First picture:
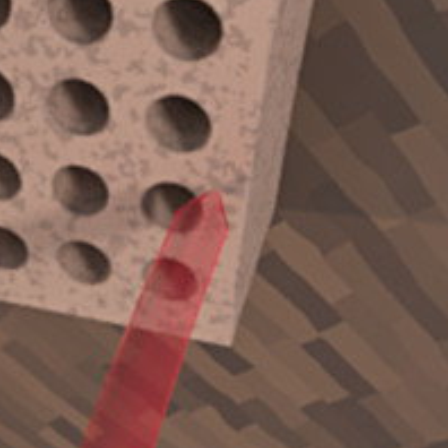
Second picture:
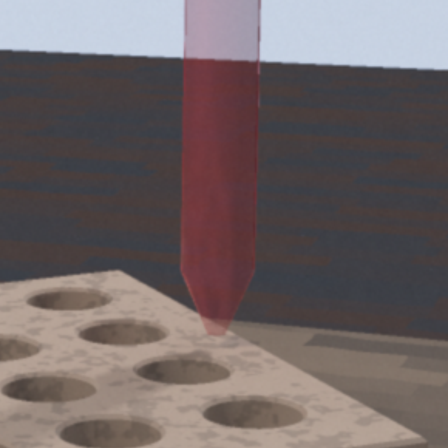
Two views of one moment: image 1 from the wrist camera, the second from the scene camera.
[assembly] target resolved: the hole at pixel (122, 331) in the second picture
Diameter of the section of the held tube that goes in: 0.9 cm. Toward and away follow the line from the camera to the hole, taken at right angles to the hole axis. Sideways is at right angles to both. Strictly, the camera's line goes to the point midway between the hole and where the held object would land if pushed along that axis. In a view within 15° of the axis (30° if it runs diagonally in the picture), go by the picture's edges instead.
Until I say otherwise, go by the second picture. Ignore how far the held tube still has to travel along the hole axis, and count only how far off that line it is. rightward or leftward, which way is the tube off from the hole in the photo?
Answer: rightward
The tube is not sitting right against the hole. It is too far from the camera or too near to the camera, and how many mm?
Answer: Too near to the camera, by 6 mm.
